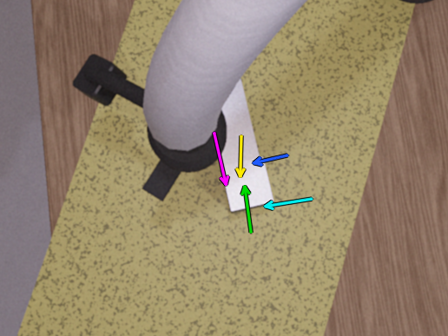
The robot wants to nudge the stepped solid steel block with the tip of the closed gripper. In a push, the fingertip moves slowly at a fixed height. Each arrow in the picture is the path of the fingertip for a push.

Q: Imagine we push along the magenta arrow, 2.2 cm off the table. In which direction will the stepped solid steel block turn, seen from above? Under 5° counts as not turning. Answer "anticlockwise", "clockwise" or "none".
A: anticlockwise
